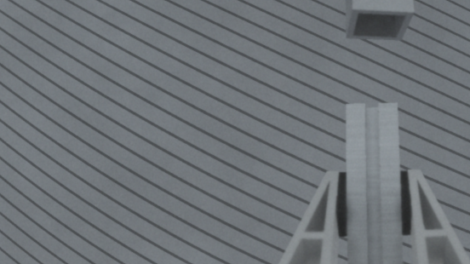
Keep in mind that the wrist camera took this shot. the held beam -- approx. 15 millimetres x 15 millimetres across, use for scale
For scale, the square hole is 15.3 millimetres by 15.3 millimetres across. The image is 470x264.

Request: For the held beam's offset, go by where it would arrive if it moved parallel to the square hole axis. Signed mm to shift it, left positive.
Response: -3 mm
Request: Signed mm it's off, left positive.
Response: 3 mm
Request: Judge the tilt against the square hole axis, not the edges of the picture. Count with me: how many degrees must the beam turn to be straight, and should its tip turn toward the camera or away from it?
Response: 2 degrees, away from the camera.
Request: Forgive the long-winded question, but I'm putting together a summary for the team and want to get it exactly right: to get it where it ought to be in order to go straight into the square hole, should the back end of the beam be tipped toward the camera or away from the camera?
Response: Toward
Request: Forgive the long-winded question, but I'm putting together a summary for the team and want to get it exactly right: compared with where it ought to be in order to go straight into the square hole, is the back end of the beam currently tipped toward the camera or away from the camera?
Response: Away
